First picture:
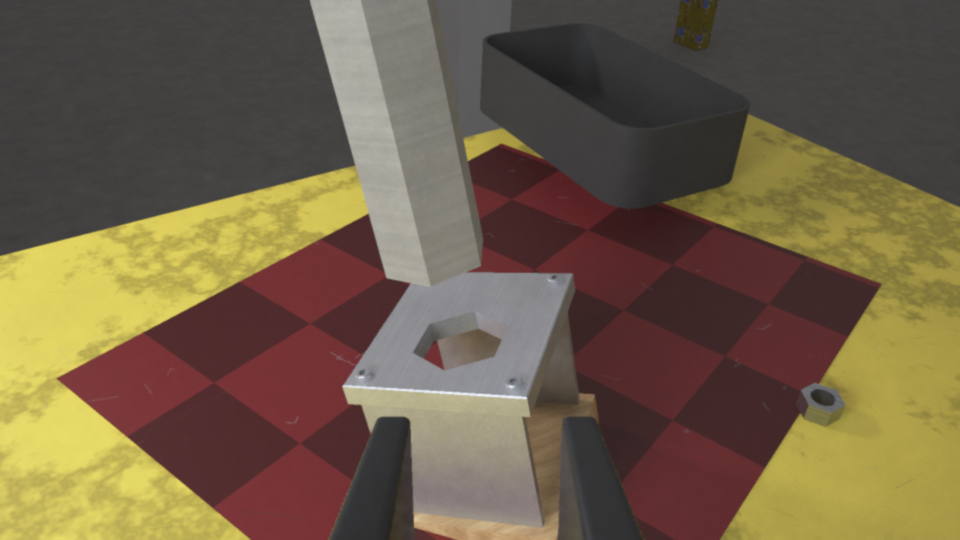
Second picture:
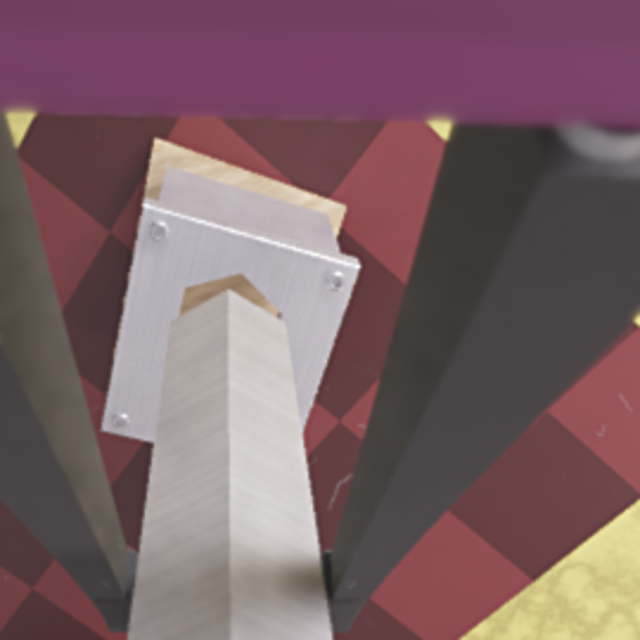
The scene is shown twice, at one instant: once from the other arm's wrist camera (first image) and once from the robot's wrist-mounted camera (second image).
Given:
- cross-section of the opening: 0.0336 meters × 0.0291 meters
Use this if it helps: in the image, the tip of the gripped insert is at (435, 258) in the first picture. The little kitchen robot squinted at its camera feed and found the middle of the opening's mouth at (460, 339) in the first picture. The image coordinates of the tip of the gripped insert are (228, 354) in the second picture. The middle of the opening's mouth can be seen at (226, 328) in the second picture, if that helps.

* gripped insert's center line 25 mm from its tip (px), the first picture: (418, 184)
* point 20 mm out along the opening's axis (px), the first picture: (449, 290)
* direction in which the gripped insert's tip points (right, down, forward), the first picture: [0.17, 0.84, 0.51]
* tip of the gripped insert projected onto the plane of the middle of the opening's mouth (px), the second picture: (228, 303)
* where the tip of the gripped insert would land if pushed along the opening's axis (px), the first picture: (457, 352)
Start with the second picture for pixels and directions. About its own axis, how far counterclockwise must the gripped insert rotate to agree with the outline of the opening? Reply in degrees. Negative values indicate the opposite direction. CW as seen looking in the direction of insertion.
-14.6
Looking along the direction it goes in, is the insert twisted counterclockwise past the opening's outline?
Yes.
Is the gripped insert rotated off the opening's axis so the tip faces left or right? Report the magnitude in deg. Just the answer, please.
0.2° left
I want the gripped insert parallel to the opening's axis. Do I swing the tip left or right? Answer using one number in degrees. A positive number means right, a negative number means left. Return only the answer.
0.2
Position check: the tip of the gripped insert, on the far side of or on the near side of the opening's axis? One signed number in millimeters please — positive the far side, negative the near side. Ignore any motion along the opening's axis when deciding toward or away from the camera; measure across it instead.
-7.3
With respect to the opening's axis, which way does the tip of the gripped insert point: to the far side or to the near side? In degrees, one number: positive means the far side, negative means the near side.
0.0
